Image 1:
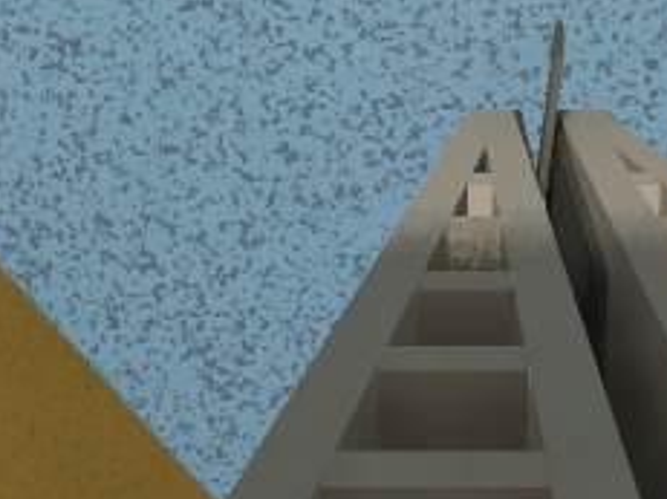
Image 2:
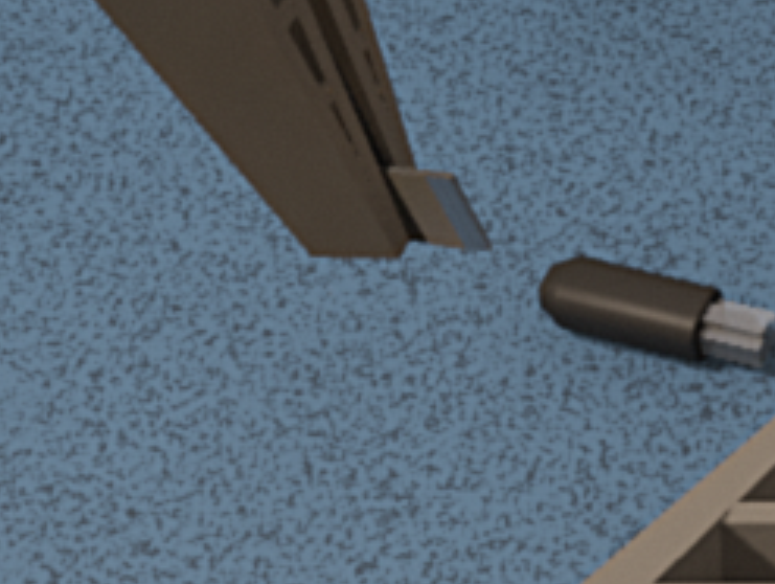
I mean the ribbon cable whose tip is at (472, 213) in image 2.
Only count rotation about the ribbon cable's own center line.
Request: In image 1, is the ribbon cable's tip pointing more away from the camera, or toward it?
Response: Away

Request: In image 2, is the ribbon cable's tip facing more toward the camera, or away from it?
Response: Toward

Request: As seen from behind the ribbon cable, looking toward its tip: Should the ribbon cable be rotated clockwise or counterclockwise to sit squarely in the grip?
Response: Counterclockwise

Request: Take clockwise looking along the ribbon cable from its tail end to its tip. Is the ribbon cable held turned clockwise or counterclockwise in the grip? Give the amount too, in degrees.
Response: Clockwise, 5 degrees

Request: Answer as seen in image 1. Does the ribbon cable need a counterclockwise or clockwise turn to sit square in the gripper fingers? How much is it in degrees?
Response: Counterclockwise, 5 degrees
